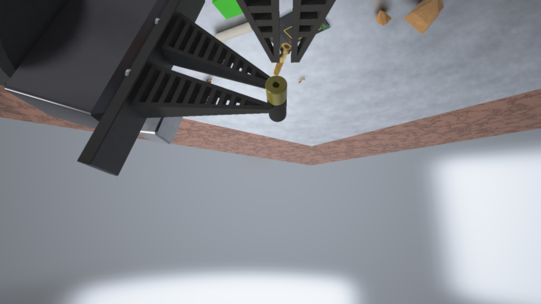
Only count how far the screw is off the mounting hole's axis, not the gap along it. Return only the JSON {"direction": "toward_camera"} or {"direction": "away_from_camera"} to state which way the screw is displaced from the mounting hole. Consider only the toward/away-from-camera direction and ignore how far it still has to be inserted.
{"direction": "away_from_camera"}
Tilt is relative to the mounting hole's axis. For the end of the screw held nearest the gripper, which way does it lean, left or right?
right
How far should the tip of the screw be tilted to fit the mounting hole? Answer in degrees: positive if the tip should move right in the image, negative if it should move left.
+17°
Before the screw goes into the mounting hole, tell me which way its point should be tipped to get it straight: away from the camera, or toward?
Away
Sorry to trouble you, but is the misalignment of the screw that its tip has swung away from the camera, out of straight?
No
